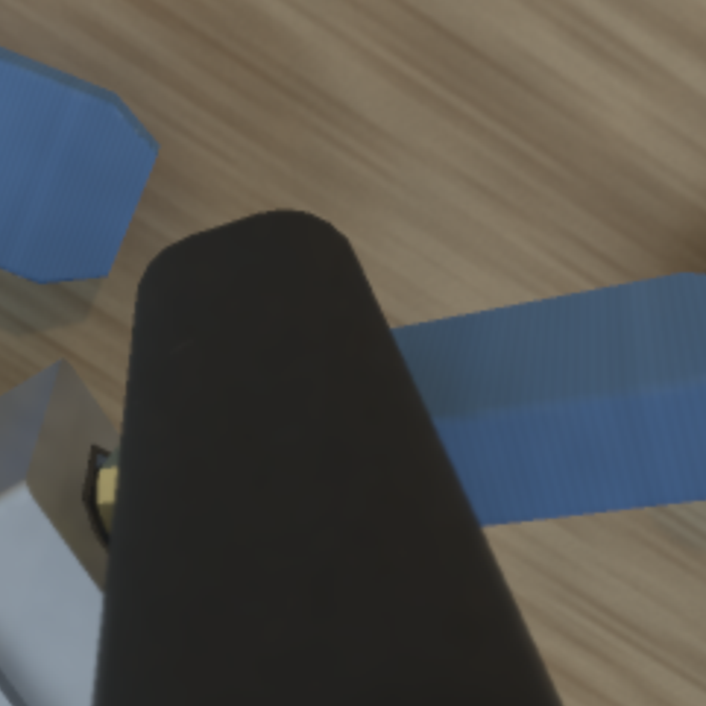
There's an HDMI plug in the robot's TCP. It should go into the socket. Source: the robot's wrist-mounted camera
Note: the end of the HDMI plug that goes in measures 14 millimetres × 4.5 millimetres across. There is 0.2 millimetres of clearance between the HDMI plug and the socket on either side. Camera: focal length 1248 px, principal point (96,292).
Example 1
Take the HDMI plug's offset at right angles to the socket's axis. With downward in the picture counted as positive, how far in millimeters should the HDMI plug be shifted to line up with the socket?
+1.7 mm

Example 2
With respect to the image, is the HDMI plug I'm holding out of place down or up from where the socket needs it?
up

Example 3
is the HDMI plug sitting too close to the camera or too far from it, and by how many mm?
too close to the camera, 2.7 mm

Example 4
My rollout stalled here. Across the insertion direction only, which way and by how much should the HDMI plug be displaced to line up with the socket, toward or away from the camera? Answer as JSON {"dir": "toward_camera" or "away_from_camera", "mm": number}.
{"dir": "away_from_camera", "mm": 2.7}

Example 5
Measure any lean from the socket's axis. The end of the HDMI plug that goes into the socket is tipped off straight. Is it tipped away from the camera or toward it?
away

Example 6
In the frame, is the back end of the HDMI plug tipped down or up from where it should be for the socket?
down
